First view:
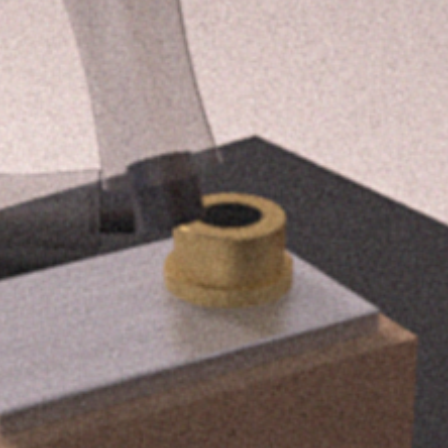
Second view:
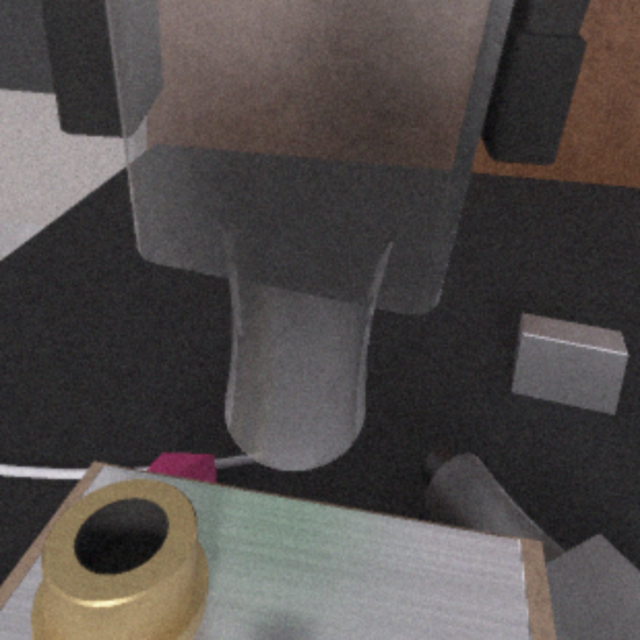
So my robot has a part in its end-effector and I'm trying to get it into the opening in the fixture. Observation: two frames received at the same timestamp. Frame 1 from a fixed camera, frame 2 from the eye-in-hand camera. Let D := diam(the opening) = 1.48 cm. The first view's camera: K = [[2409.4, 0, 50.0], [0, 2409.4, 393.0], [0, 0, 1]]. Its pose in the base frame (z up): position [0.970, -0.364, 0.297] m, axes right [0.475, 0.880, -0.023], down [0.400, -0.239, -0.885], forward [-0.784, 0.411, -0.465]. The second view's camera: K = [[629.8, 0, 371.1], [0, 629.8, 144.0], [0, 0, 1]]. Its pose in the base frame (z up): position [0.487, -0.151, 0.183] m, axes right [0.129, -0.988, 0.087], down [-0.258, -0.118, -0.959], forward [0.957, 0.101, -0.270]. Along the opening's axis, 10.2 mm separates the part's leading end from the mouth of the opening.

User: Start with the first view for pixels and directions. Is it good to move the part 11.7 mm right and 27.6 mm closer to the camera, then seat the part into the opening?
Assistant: Not yet. That move goes the wrong way. Tilt the part's rear end 12.8° right and 13.4° closer to the camera, pivoting on its tip. Shift the part 11.7 mm right and 27.6 mm farther from the camera. Then push it straight in.
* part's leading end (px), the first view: [173, 223]
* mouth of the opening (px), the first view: [229, 215]
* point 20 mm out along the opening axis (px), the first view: [230, 128]
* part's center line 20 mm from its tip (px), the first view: [151, 127]
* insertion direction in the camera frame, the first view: [0.02, 0.88, 0.47]
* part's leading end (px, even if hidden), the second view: [293, 435]
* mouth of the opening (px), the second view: [122, 533]
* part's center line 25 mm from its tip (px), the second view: [300, 348]
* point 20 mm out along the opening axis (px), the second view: [120, 434]
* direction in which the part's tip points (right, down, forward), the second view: [-0.11, 0.82, 0.56]
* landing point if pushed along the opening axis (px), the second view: [291, 479]
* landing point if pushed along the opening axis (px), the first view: [173, 268]
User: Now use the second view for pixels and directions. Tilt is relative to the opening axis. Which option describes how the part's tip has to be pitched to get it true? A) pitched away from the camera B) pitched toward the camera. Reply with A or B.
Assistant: B
